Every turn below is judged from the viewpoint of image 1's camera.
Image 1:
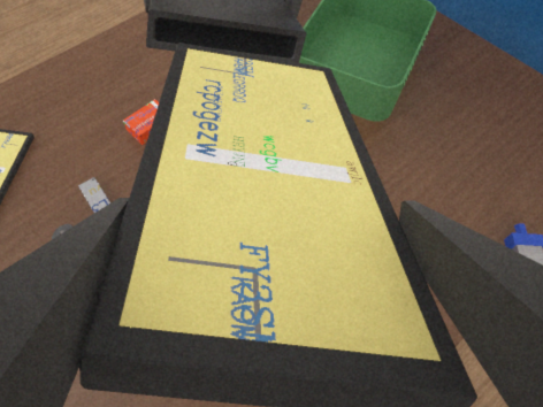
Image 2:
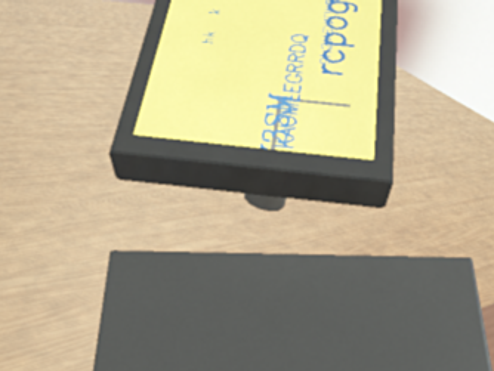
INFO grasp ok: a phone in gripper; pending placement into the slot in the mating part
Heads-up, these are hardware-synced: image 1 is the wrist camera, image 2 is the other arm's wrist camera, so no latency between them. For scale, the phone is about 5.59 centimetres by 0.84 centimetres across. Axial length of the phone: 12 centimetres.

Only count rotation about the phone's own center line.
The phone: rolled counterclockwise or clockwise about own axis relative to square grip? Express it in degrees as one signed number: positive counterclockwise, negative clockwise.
-9
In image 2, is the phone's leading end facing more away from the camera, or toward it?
toward
